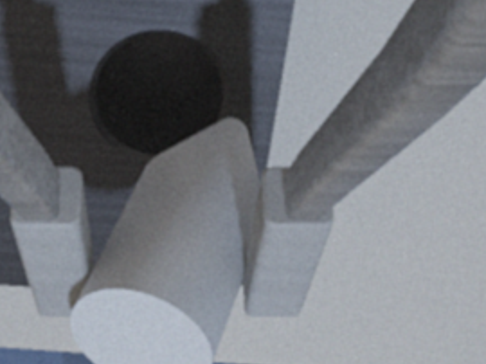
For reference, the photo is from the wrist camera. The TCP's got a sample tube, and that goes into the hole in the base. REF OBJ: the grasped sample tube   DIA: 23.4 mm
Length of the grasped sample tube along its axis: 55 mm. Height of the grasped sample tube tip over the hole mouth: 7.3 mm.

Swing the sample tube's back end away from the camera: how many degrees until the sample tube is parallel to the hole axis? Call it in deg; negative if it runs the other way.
-10

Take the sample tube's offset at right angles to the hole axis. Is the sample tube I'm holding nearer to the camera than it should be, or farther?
It's farther than it should be.

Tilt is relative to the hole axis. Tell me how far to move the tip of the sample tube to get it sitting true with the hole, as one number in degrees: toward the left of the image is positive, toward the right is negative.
19°

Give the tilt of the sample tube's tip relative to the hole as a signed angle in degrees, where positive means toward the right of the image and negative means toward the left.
+19°

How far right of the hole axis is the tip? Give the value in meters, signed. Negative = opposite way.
0.014

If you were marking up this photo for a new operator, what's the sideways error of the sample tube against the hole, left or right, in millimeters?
Right, 14 mm
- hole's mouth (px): x=159, y=99
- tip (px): x=232, y=130
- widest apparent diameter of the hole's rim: 129 px
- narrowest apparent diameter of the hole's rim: 121 px
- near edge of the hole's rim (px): x=153, y=36
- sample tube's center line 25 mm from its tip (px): x=195, y=215
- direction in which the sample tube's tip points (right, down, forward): [0.31, -0.73, 0.60]
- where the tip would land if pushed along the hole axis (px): x=230, y=114
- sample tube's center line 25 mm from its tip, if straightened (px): x=241, y=197
